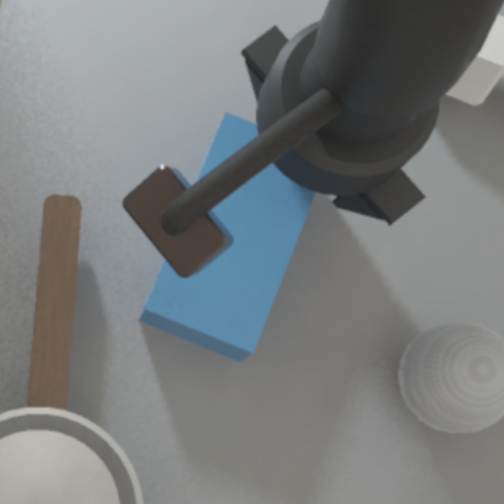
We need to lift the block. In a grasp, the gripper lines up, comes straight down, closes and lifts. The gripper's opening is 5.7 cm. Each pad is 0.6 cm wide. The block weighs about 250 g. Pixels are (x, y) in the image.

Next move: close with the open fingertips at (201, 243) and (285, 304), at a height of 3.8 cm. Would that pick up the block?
No
